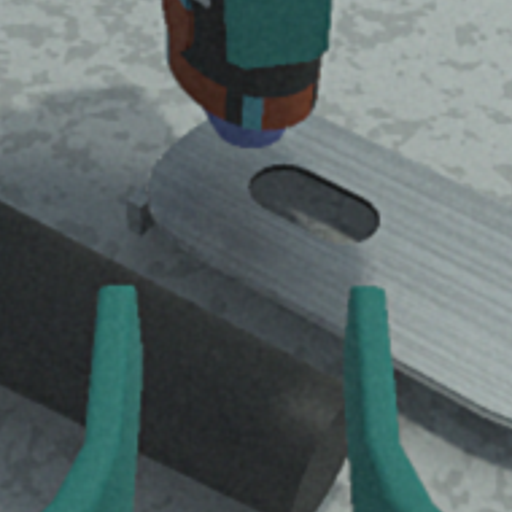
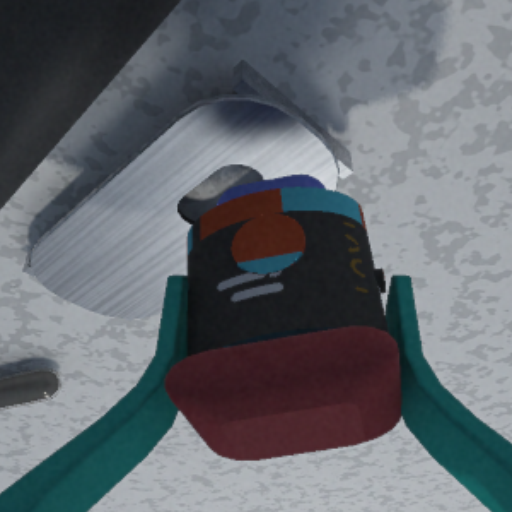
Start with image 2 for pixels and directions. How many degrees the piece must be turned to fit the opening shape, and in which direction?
33° counterclockwise

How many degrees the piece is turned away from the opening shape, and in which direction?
33° clockwise

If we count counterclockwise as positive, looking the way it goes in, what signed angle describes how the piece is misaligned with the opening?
-33°

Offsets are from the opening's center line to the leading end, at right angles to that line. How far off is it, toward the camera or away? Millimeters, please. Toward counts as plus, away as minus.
+12.0 mm

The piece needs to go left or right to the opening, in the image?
Left

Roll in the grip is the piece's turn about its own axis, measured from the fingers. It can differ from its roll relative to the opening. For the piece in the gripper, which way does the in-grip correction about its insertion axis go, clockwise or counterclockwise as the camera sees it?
clockwise

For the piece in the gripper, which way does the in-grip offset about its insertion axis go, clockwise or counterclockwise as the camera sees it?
counterclockwise

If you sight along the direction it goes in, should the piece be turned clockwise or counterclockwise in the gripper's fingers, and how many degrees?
Clockwise, 10 degrees

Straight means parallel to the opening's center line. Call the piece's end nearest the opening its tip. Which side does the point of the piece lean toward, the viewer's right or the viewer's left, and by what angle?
The viewer's left, 4°
